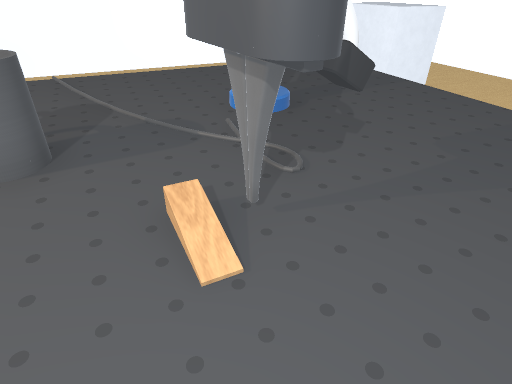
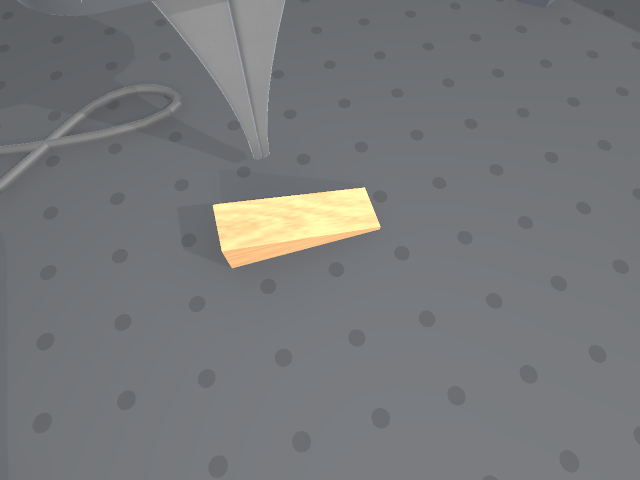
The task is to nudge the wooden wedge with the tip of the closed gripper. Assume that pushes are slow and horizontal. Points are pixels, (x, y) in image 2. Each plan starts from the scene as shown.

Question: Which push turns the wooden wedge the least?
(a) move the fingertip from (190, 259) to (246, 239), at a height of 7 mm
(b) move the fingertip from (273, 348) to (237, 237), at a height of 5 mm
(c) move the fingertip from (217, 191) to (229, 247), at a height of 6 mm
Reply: (a)

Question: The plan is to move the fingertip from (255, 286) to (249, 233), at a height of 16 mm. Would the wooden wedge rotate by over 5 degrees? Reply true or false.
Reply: true

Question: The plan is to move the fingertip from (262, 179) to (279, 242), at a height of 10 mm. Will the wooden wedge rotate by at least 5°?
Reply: Yes.

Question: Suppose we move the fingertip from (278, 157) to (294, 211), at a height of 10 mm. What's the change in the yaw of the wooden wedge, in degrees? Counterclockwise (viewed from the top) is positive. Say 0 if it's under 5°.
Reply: -13

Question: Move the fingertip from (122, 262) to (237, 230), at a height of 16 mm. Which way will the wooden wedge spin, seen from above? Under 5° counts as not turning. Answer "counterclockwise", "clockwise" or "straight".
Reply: straight

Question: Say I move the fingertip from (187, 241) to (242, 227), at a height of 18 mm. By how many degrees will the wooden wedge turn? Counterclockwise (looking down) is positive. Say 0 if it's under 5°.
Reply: 0
